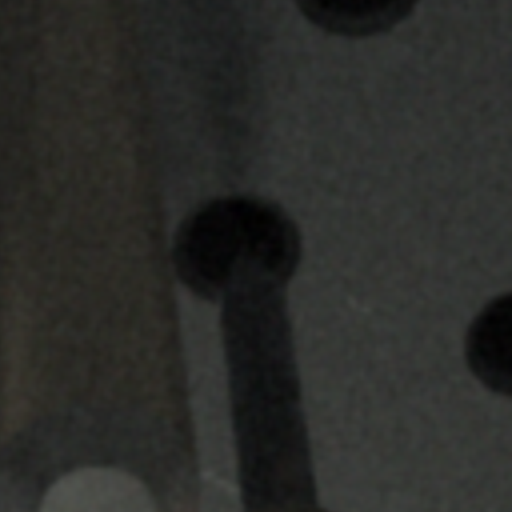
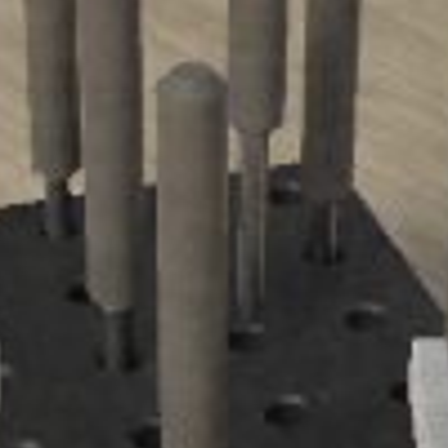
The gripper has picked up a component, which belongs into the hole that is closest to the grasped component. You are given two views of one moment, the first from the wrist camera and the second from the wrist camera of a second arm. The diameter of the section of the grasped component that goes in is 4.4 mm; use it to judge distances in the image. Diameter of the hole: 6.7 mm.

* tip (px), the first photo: [245, 251]
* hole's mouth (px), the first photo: [236, 249]
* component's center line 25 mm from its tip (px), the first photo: [272, 451]
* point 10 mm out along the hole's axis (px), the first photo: [249, 327]
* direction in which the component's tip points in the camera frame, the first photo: [0.02, -0.35, 0.94]
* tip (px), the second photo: [250, 328]
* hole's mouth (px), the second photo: [244, 337]
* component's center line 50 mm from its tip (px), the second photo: [257, 46]
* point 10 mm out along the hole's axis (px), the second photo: [245, 285]
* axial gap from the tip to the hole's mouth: 0.0016 m
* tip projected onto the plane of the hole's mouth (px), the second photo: [249, 336]
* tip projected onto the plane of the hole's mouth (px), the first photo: [243, 239]
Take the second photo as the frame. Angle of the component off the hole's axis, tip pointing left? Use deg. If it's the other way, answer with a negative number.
0
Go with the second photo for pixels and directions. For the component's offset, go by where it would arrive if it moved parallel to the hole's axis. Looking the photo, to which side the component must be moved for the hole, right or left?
Left
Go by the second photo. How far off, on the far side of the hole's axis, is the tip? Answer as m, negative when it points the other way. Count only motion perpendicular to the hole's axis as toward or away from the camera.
0.0001
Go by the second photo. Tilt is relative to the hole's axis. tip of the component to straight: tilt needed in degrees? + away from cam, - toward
+2°
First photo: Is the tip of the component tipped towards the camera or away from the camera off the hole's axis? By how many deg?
away, 2°
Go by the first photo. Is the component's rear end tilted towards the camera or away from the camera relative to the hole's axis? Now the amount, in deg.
towards, 2°
